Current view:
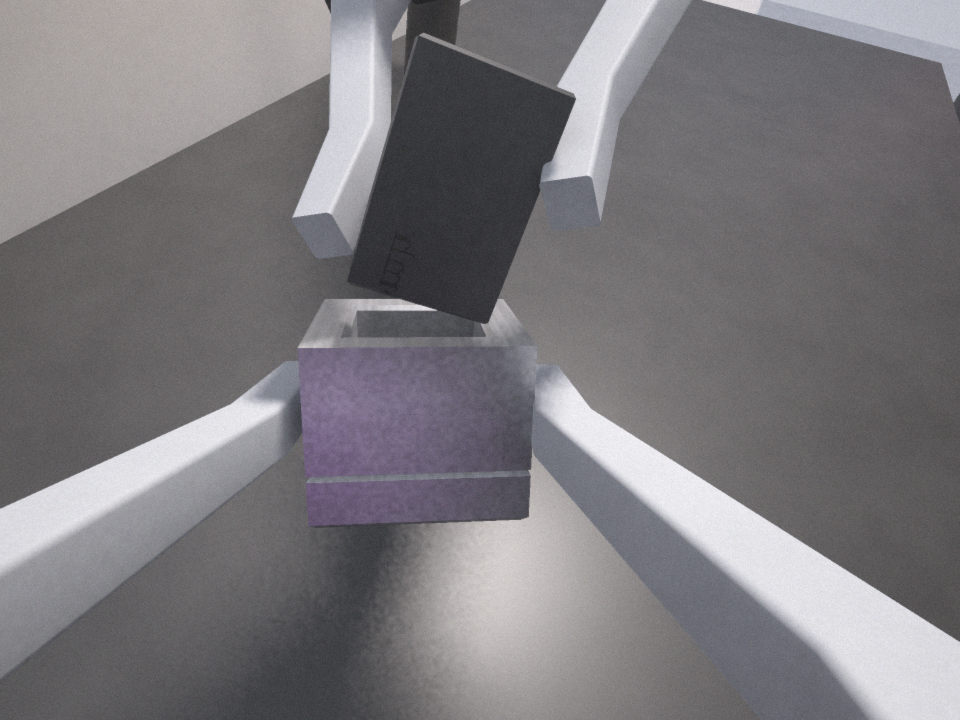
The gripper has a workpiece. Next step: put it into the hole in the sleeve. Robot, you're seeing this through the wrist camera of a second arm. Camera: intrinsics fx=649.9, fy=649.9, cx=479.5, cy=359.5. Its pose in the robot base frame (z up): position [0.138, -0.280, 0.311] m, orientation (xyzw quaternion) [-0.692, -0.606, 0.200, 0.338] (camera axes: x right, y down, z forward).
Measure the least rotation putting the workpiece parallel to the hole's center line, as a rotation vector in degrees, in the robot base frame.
[15, -11, 8]
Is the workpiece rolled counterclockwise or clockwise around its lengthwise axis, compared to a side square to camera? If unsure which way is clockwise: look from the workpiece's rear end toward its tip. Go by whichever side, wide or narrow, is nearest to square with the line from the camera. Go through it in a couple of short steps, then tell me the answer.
Across its tip, its midline runs from [354, 262] to [476, 300]
Square to the camera, that would run from [355, 260] to [477, 302]
So it's rolled about 7° counterclockwise
So: Counterclockwise
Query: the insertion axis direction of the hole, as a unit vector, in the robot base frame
[0.47, 0.01, -0.88]
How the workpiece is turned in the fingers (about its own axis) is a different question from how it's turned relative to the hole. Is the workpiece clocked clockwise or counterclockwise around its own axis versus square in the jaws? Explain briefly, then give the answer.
Across its tip, its midline runs from [354, 262] to [476, 300]
Square in the fingers, that would run from [362, 256] to [473, 307]
So it's rolled about 25° counterclockwise
So: Counterclockwise
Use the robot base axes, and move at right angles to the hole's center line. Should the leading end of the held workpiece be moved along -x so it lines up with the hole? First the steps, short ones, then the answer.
Move right ≈ 0.0 mm, along [0.12, 0.99, 0.07]
Move farther from the camera ≈ 10.5 mm, along [-0.88, 0.13, -0.46]
x: 0.0 × 0.12 + 10.5 × -0.88 = -9.2 mm
So: Yes
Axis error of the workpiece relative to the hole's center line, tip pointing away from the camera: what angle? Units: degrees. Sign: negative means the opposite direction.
9
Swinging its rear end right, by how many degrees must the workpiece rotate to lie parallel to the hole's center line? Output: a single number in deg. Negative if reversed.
-18
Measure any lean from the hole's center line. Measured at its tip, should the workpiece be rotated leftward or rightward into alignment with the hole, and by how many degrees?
Rightward, 18°
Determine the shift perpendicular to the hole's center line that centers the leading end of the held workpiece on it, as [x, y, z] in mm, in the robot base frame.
[-9.2, 1.4, -4.9]
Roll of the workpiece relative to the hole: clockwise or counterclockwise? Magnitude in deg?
1 degree counterclockwise
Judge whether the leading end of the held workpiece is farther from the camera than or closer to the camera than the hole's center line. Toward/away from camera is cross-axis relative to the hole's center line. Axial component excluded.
Closer
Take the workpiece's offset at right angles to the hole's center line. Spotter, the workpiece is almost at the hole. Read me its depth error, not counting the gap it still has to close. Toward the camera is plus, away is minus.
+10.5 mm
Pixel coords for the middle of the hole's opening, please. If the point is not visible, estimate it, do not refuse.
[417, 319]
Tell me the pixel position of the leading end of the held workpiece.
[417, 281]
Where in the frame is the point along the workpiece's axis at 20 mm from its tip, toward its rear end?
[455, 168]
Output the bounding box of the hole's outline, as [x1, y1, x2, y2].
[347, 305, 488, 336]
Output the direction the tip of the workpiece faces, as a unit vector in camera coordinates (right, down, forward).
[-0.34, 0.86, 0.38]
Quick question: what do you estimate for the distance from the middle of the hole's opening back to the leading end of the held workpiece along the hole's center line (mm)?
9.1
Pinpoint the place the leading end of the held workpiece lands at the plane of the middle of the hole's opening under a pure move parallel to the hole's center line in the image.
[417, 333]
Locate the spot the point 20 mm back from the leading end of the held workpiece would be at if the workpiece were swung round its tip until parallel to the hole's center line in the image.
[416, 159]
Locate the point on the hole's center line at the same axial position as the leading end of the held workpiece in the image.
[417, 271]
